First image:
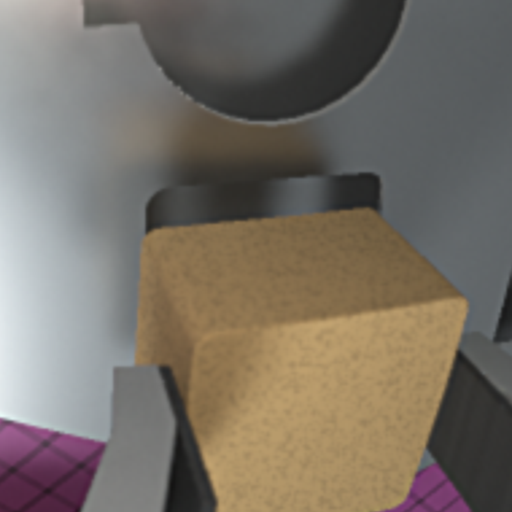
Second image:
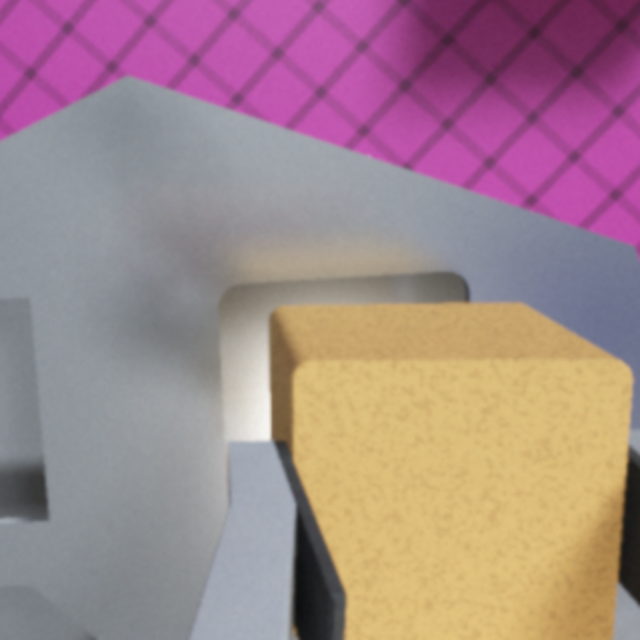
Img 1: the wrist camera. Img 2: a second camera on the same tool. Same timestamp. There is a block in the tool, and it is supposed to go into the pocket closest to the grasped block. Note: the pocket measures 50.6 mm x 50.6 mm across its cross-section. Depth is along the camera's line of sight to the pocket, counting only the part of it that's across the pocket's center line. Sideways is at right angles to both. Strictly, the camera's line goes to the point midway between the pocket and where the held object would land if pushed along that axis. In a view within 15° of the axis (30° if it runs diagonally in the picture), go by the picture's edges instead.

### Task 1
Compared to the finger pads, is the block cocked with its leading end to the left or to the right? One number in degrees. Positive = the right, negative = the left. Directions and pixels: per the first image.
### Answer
-5
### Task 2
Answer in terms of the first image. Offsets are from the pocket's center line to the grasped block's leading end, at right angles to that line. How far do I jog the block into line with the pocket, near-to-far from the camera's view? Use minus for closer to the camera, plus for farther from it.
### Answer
+3 mm
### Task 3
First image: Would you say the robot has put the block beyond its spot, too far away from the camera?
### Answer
No
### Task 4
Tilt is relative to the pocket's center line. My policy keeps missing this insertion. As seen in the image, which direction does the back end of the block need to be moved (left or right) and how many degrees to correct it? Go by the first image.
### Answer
Left, 4 degrees
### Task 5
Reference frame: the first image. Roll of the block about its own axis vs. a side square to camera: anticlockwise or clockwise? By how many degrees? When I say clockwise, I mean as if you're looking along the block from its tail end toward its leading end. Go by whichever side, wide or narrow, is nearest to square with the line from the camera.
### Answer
32 degrees clockwise
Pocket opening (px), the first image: [262, 290]
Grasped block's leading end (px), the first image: [253, 327]
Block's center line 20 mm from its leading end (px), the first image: [292, 390]
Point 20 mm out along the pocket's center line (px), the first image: [291, 347]
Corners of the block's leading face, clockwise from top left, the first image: [141, 229], [379, 205], [338, 402], [129, 435]
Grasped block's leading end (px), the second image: [395, 423]
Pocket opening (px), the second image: [344, 395]
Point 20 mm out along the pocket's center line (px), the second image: [376, 436]
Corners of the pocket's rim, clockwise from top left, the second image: [217, 285], [469, 269], [468, 502], [228, 513]
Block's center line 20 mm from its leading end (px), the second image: [427, 472]
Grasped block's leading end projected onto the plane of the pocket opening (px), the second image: [372, 397]
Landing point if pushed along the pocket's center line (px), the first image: [236, 290]
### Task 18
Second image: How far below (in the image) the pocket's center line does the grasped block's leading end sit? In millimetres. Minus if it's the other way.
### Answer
0
